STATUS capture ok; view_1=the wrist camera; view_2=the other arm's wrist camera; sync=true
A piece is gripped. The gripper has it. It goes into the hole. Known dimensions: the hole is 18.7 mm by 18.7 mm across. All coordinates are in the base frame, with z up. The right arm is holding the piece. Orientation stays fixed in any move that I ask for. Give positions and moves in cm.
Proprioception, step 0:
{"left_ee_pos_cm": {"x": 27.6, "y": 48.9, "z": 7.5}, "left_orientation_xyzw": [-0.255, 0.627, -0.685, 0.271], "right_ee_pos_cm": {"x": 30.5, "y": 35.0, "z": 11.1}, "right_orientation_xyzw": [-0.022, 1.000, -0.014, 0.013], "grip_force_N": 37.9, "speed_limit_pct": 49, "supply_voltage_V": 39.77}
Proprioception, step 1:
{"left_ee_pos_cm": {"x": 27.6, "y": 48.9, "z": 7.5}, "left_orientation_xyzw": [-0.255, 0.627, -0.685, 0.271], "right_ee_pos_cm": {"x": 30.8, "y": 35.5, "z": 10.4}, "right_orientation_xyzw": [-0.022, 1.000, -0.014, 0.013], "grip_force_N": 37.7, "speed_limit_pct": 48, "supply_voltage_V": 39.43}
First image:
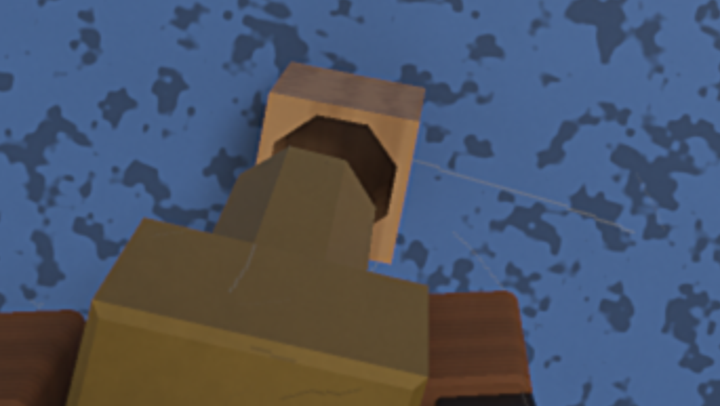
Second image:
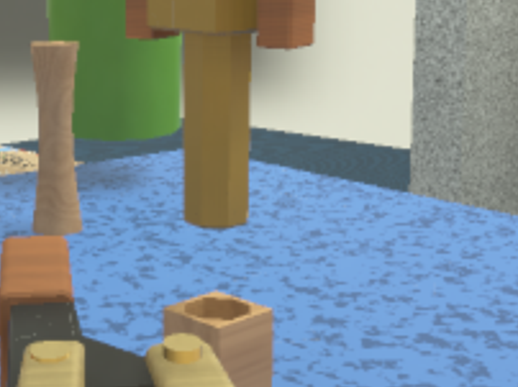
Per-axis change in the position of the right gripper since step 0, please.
{"x": 0.3, "y": 0.5, "z": -0.7}
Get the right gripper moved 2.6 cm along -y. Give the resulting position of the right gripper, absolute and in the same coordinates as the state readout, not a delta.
{"x": 30.8, "y": 32.9, "z": 10.4}
